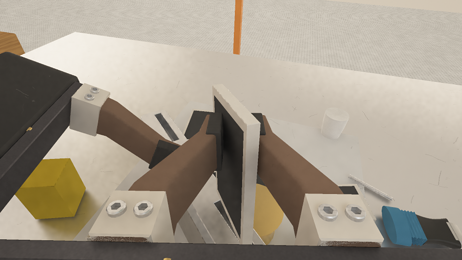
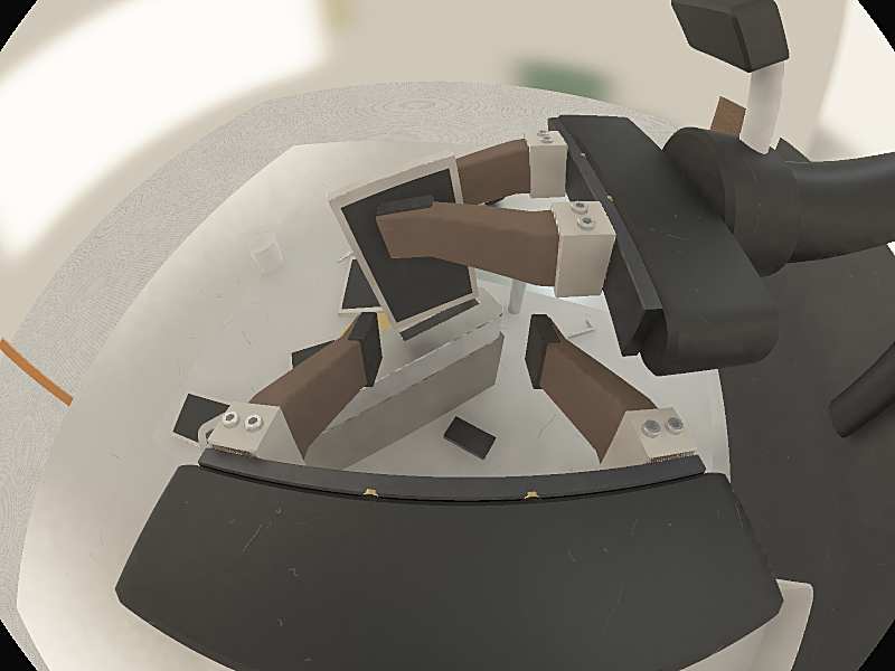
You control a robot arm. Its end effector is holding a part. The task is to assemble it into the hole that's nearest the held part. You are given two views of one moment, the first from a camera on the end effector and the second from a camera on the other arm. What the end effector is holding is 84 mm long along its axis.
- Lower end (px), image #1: (232, 215)
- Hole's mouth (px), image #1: (236, 227)
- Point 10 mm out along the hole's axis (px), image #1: (237, 219)
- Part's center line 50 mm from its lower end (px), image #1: (232, 155)
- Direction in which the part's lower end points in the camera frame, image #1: [0.00, 0.86, 0.51]
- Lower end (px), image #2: (434, 309)
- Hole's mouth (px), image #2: (440, 317)
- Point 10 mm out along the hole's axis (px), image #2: (439, 305)
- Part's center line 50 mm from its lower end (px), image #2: (411, 238)
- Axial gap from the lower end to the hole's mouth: 10.7 mm
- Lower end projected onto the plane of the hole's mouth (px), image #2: (435, 321)
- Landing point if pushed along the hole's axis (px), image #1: (231, 224)
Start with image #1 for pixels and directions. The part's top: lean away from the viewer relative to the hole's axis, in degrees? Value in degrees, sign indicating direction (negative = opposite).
8
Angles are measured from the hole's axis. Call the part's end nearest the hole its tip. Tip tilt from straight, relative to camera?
8° toward the camera.
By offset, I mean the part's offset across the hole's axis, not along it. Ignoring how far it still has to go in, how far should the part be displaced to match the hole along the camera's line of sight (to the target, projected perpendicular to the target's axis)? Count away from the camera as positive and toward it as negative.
-2.2 mm
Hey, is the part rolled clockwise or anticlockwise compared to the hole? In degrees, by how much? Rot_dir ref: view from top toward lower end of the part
Clockwise, 12 deg
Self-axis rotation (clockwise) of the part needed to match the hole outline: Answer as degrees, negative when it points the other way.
-12
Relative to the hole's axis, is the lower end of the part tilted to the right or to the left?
Right
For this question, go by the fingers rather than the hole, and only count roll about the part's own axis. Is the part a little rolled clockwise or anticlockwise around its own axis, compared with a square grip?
Anticlockwise
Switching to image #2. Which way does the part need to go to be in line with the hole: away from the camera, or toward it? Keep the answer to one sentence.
It needs to go away from the camera.
